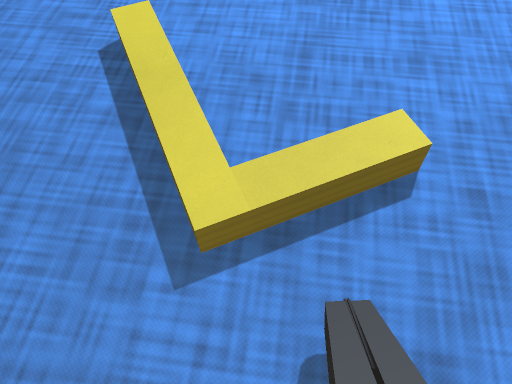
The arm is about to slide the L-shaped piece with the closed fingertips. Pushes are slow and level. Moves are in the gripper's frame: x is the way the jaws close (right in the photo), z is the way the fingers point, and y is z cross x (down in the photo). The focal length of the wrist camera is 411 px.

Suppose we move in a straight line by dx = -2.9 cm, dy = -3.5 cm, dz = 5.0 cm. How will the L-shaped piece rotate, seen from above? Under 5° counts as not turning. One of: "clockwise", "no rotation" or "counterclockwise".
no rotation

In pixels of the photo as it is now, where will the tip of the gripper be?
(237, 144)

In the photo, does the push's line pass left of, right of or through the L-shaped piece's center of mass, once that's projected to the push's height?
Through it
